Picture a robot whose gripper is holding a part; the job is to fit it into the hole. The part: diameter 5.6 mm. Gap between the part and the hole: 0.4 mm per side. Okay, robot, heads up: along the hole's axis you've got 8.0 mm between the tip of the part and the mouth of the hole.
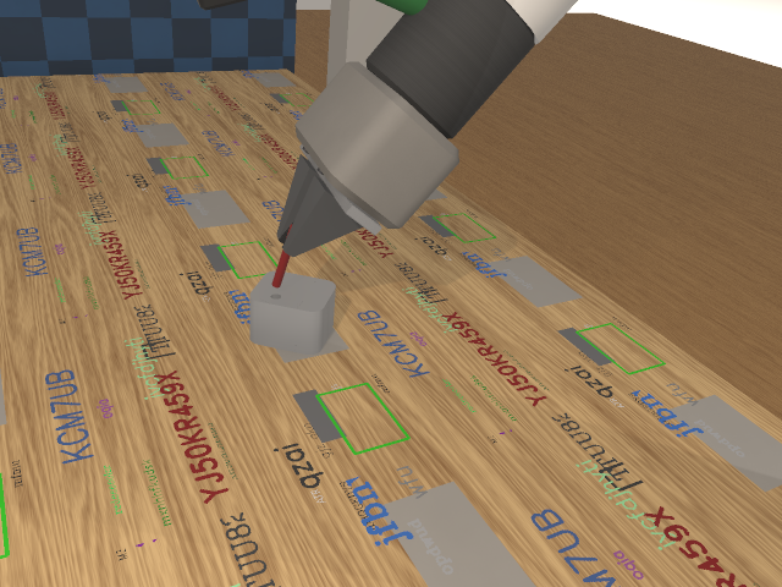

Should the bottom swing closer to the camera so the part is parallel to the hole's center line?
Yes

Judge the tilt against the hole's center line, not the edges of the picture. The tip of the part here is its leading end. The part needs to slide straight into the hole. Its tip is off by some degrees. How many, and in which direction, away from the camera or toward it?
11 degrees, away from the camera.

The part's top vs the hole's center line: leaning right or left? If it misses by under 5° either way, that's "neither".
Right

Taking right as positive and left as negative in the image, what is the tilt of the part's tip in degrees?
-13°

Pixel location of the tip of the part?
(276, 285)

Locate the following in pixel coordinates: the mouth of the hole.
(276, 296)

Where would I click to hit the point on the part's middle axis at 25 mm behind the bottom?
(285, 254)

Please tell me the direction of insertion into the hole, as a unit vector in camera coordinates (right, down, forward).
[-0.10, 0.86, 0.49]

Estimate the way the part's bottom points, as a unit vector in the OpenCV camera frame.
[-0.33, 0.73, 0.60]

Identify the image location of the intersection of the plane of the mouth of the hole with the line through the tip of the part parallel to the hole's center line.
(275, 296)
